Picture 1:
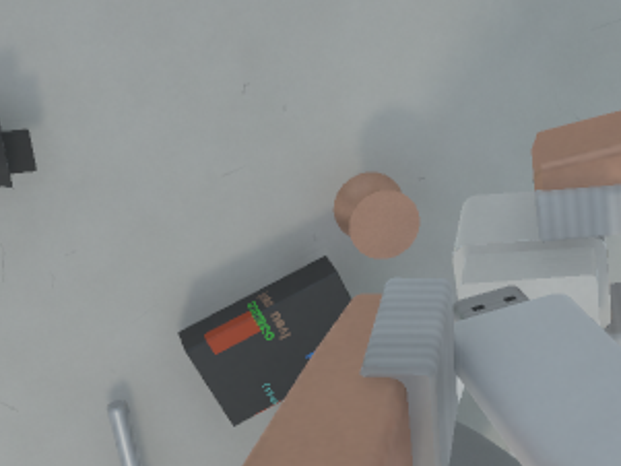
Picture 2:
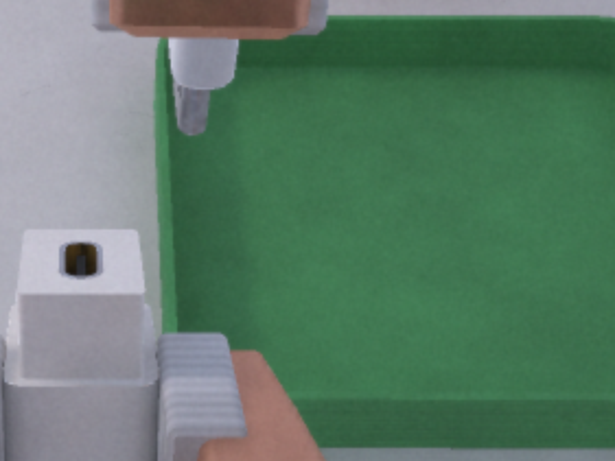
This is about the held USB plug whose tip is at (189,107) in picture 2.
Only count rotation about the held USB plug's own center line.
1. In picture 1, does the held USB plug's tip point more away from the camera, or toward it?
Away
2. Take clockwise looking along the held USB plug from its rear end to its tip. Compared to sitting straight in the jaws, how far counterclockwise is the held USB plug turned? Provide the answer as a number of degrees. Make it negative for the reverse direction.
7.1
